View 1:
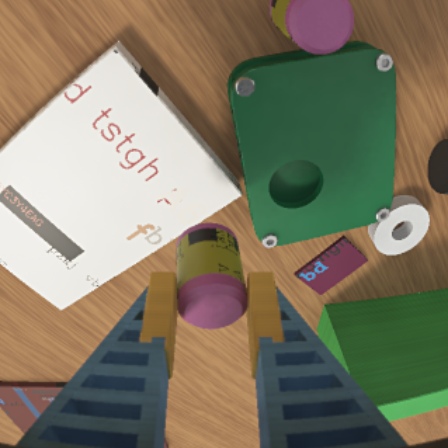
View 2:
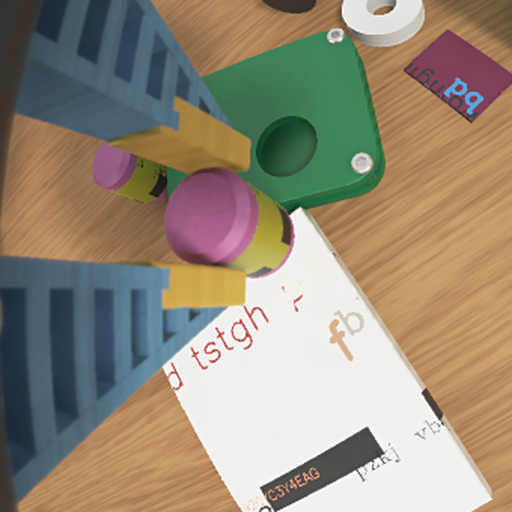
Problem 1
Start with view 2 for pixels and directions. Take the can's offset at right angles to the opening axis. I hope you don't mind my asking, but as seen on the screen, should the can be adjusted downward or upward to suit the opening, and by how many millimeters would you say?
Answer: Upward, 38 mm

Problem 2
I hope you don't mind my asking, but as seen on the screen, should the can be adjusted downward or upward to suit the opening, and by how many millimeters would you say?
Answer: Upward, 38 mm

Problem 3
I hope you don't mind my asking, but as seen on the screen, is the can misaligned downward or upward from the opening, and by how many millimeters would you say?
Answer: Downward, 38 mm

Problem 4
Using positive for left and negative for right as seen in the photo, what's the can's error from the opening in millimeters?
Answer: -4 mm

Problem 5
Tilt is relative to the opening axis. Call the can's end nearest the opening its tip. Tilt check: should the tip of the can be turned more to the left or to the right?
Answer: right
